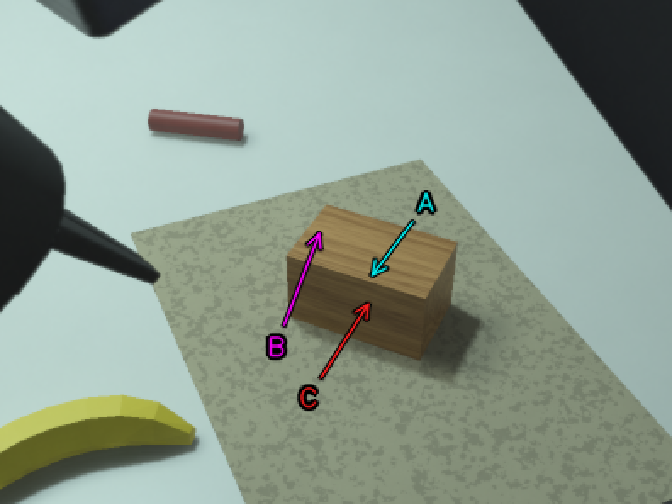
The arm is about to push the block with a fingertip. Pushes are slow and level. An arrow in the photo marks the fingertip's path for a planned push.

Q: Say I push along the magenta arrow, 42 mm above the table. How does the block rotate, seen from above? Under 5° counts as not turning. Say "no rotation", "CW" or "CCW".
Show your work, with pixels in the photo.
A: The push goes from (284, 325) to (319, 233).
In the photo, it goes mostly up.
The center of mass is at (371, 280). Projected to the push's height, it's at (372, 257).
The push's line passes left of the center of mass.
Pushing up, left of the center of mass, turns it clockwise.
Answer: CW
